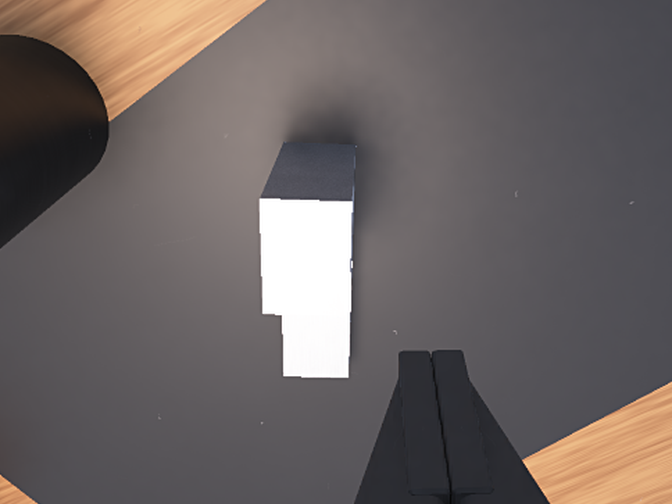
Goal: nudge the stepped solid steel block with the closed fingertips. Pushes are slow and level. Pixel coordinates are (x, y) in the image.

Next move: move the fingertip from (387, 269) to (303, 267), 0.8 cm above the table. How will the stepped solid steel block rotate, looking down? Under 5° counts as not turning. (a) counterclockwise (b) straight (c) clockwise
c
